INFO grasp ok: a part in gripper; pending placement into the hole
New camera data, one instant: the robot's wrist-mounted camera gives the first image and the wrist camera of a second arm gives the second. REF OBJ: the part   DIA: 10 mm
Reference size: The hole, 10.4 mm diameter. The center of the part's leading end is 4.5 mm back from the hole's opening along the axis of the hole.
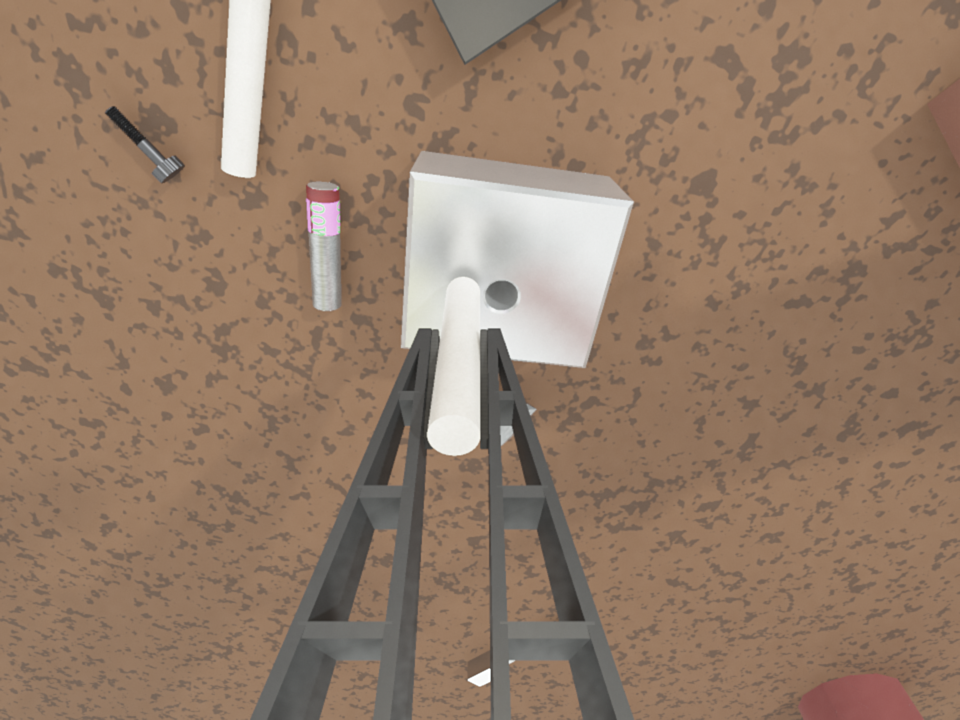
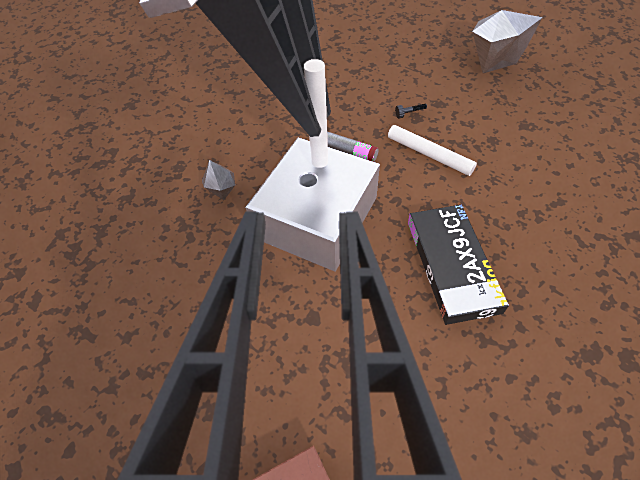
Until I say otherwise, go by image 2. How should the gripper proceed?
Move the part 7.7 mm left and 9.5 mm toward the camera. Then guide it straight in.
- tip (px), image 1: (463, 292)
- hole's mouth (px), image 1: (501, 296)
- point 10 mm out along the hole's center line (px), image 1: (502, 311)
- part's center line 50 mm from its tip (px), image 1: (456, 390)
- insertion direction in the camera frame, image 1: [0.00, -0.54, 0.84]
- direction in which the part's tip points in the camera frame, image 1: [0.00, -0.54, 0.84]
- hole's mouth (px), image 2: (308, 179)
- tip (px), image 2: (319, 161)
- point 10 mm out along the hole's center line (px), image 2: (307, 167)
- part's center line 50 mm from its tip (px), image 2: (315, 91)
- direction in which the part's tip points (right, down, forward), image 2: [0.04, 0.56, 0.83]
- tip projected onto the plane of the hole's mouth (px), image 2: (320, 166)
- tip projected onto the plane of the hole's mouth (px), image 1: (463, 286)
